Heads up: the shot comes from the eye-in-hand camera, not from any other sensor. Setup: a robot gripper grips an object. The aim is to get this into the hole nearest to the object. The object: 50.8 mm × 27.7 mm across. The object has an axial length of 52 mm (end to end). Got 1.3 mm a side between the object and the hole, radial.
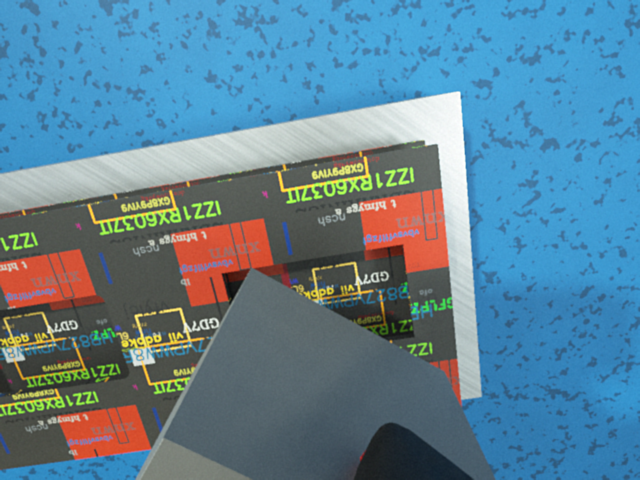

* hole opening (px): (320, 305)
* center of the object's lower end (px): (320, 367)
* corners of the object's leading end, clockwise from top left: (251, 267), (444, 371), (381, 455), (197, 364)
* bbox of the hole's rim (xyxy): [221, 244, 414, 362]
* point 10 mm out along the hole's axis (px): (319, 322)
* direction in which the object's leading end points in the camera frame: [0.02, -0.27, 0.96]
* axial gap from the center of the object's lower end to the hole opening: 29 mm
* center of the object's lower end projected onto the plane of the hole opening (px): (321, 310)
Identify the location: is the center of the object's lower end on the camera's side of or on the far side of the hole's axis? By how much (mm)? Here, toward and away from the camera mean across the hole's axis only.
far side, 2 mm
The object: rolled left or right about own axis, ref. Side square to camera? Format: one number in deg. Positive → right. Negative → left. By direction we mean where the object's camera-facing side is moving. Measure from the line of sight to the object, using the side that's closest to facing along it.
29
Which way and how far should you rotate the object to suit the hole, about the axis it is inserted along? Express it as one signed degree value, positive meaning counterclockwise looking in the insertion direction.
+40°
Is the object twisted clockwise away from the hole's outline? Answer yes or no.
Yes
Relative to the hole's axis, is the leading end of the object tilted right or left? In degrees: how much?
0°
